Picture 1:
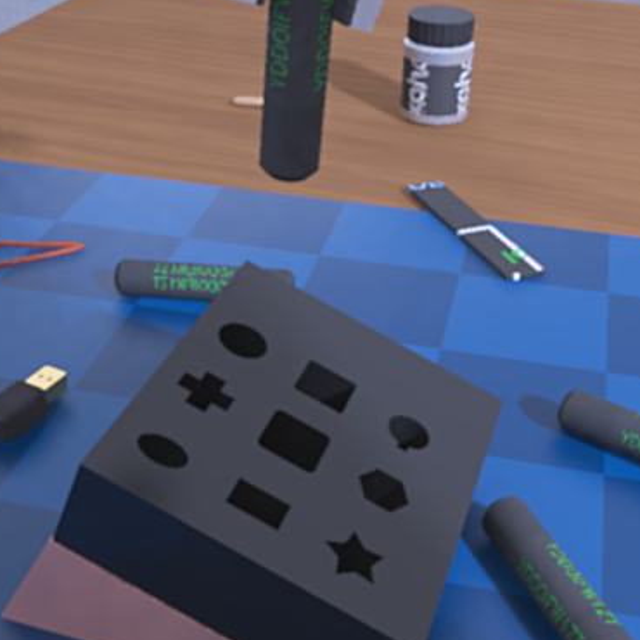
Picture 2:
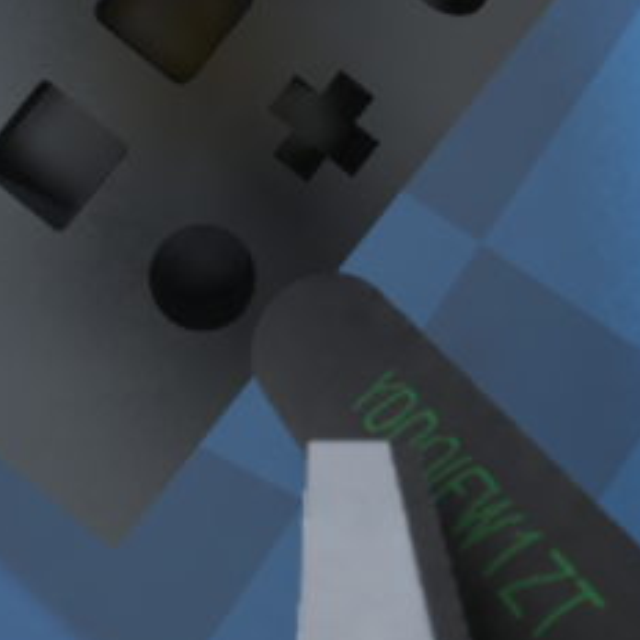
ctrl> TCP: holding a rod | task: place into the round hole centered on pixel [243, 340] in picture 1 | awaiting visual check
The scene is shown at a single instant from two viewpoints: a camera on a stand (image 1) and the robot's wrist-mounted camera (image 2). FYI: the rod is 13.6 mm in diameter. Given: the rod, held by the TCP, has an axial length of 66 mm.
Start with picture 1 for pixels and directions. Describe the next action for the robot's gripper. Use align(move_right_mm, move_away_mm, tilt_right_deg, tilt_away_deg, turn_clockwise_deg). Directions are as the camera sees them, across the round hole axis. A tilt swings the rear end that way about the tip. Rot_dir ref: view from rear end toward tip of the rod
align(6.5, 8.4, 17, -2, 0)
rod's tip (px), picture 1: x=288, y=173
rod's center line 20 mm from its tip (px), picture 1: x=295, y=87
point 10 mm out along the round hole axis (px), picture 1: x=255, y=312
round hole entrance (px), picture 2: x=202, y=277
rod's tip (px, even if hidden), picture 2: x=318, y=337
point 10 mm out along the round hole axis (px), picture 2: x=203, y=291
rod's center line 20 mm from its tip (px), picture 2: x=404, y=441
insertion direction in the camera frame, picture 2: [-0.01, 0.01, 1.00]
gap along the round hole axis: 55.4 mm
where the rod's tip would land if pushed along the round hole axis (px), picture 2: x=279, y=247
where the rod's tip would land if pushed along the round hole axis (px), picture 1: x=212, y=348
